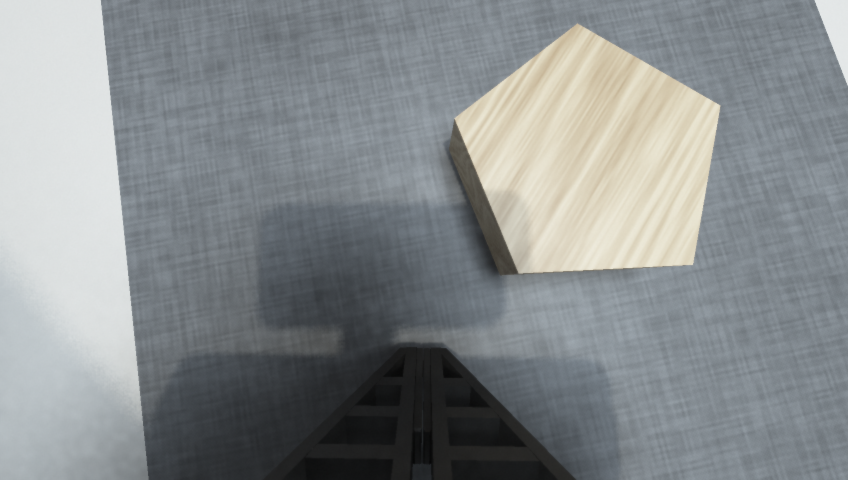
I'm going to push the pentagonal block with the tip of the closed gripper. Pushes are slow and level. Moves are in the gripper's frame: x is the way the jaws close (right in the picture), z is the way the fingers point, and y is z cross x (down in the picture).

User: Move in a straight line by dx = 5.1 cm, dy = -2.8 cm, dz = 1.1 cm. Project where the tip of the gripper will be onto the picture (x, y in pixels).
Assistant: (614, 246)

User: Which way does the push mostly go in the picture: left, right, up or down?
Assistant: right

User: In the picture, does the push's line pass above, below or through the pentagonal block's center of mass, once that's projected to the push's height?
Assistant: Below it

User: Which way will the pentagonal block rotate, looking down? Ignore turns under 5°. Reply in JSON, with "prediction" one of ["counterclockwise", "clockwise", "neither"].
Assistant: {"prediction": "counterclockwise"}
